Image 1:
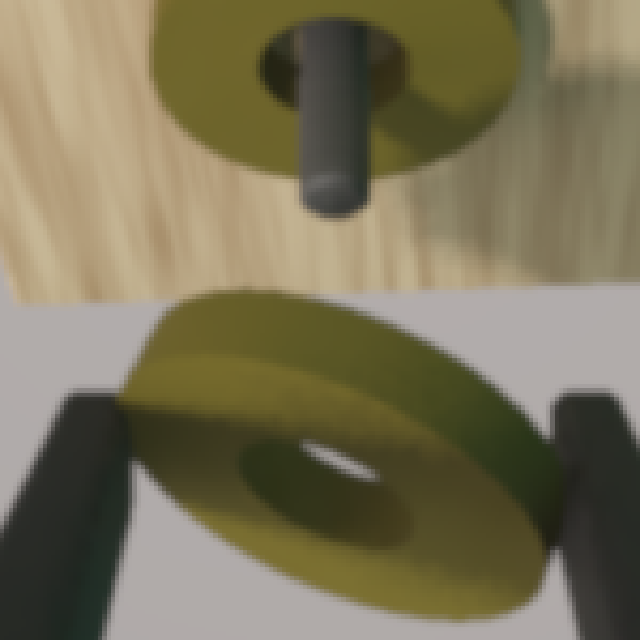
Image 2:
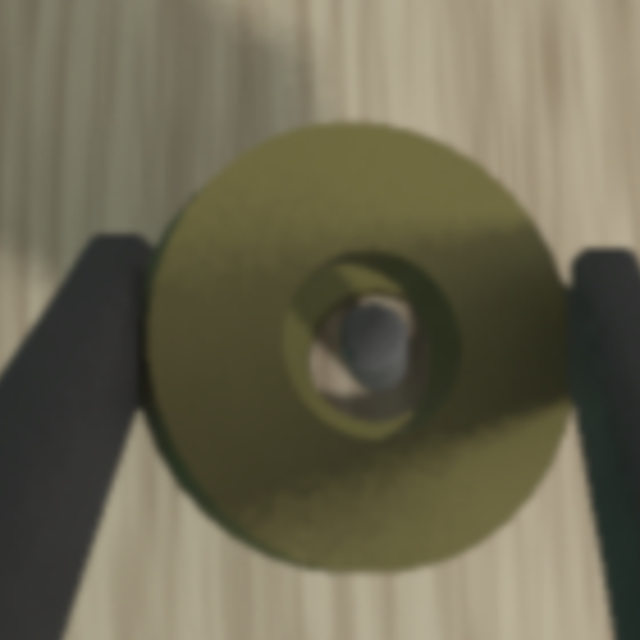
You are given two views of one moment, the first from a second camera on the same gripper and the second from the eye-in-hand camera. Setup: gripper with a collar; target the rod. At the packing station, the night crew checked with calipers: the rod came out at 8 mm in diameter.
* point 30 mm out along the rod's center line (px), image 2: (368, 292)
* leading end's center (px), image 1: (354, 428)
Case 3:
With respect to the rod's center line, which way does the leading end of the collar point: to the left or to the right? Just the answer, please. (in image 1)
right
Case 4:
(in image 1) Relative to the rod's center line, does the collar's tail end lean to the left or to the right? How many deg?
22 deg left
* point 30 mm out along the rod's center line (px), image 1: (334, 449)
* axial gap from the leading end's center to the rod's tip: 31.4 mm
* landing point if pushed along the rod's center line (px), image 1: (352, 166)
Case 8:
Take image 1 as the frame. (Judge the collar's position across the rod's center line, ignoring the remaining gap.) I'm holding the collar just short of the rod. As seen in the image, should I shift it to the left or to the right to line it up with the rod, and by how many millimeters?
To the left, 1.9 mm
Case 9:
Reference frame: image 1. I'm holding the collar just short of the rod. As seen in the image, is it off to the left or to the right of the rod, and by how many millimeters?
To the right, 1.9 mm
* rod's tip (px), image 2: (373, 334)
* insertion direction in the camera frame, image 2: [-0.01, 0.24, 0.97]
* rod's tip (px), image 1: (334, 202)
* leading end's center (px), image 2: (346, 354)
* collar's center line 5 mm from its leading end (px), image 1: (335, 473)
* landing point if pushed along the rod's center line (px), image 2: (355, 388)
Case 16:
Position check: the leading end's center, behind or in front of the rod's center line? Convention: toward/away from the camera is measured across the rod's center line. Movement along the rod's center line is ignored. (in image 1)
in front
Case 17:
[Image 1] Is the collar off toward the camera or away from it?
toward
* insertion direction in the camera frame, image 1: [0.00, -0.74, 0.67]
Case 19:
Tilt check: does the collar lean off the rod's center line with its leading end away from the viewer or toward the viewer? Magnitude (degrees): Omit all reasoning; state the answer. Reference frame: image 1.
2 deg toward
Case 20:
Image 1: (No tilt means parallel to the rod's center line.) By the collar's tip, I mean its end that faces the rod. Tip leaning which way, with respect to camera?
Toward the camera.
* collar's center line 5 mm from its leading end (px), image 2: (364, 346)
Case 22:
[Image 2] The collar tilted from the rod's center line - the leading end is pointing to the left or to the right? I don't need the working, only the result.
left
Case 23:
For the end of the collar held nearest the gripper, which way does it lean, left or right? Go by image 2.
right
